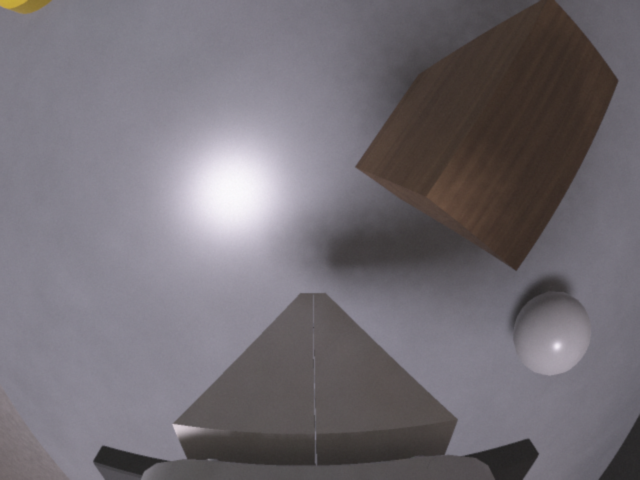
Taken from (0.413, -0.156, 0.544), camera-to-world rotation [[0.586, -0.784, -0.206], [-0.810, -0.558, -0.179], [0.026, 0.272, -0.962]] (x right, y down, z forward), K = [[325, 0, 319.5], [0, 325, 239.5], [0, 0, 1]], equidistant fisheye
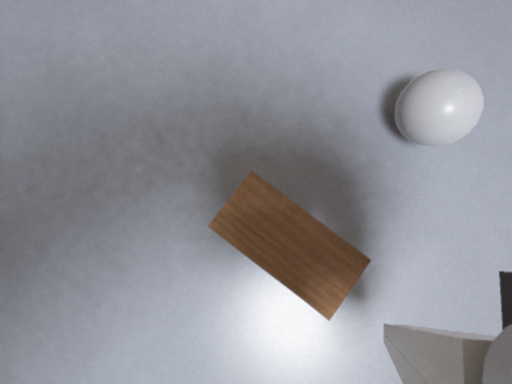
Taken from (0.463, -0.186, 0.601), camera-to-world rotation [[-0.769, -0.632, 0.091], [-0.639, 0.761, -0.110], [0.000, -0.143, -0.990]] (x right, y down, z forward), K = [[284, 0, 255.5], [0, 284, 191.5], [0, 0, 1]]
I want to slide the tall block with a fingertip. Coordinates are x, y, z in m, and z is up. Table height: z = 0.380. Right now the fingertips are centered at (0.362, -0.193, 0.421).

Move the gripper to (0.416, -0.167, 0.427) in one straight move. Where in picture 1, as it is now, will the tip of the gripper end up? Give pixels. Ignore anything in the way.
(342, 163)

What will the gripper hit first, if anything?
The tall block
